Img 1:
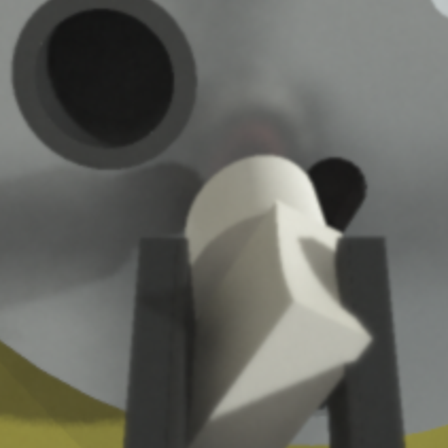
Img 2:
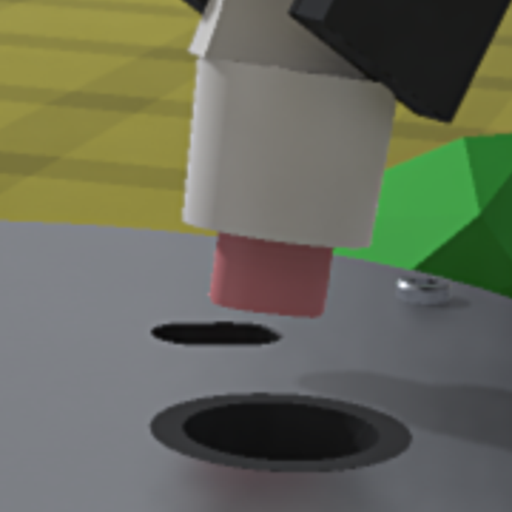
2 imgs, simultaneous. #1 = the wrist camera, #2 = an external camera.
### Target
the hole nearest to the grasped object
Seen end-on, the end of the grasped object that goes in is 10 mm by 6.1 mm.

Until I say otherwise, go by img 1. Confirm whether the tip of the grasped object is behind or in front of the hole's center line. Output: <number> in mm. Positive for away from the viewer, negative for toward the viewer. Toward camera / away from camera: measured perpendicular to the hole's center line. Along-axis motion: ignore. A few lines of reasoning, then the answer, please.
Img 1: tip at [247, 195], hole at [324, 203]
Img 2: tip at [266, 308], hole at [217, 333]
Let g be the gap along the axis, d the offset away from img 1's camera, and s the offset to the right in img 1
s ≈ -8.5 mm
In img 1 it looks -3.6 mm out along the axis: 0.33 g + 0.94 d + 0.1 s = -3.6
In img 2 it looks 2.3 mm out along the axis: 0.97 g + 0.21 d + 0.16 s = 2.3
Solving: g = 4.8 mm, d = -4.6 mm
Answer: -4.6

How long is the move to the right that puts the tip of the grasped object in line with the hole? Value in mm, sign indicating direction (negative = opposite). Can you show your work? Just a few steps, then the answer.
Tip at [247, 195], hole at [324, 203]
Gap along the axis ≈ 4.8 mm
Pushed straight in, it lands at [245, 183]
Its miss has a component of 72.3 px to the left
Scale that way ≈ 8.5 px/mm
Offset = 72.3 / 8.5 = 8.5 mm
Answer: +8.5

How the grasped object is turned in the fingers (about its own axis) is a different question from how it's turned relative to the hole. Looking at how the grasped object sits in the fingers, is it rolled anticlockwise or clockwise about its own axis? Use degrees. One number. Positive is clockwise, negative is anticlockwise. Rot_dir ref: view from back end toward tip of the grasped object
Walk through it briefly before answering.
Across its tip, its midline runs from [224, 183] to [269, 206]
Square in the fingers, that would run from [221, 196] to [272, 194]
So it's rolled about 31° clockwise
Answer: +31

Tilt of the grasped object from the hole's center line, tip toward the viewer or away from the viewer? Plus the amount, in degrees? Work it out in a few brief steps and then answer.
If it were straight, the grasped object would be seen about 18° from end-on
It's seen about 26° from end-on
Its back end leans 26 - 18 = 8° away from the viewer, so its tip points toward the viewer
Answer: 8° toward
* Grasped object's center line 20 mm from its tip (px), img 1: [258, 287]
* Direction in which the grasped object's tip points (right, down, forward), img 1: [-0.06, -0.54, 0.84]
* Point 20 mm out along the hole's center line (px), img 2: [226, 112]
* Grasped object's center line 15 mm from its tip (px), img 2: [291, 135]
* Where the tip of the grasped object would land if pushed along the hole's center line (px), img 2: [263, 362]
